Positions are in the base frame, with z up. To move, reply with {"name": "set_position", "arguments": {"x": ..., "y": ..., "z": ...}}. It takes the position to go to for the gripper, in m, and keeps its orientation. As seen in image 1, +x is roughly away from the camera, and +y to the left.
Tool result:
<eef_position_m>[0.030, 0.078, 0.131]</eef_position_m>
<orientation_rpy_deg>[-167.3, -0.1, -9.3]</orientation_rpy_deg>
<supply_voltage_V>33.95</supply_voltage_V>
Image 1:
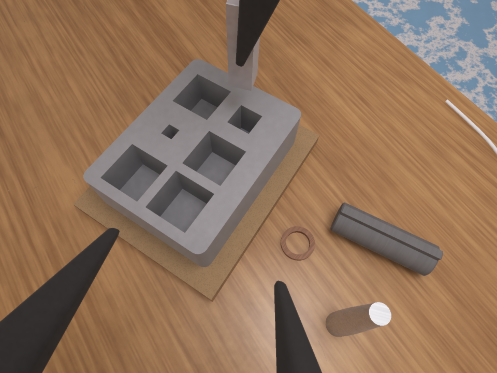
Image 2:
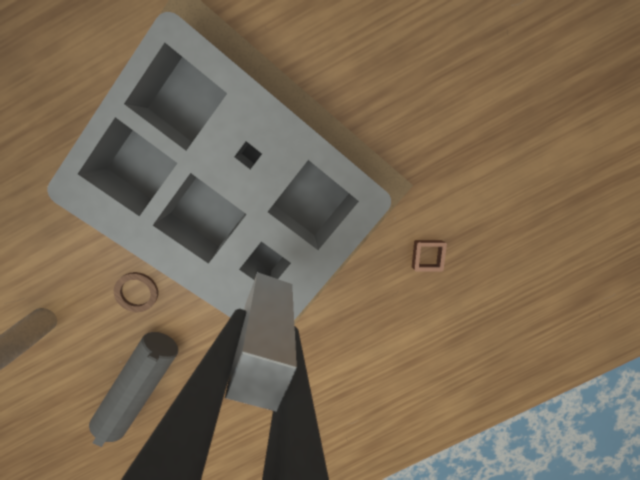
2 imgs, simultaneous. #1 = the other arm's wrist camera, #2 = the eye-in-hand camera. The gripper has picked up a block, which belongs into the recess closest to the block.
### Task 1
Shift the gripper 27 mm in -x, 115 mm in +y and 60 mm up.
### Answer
{"name": "set_position", "arguments": {"x": 0.003, "y": 0.193, "z": 0.191}}

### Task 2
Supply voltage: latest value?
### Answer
33.95 V

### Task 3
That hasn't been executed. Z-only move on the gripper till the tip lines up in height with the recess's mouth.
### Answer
{"name": "set_position", "arguments": {"x": 0.030, "y": 0.078, "z": 0.086}}
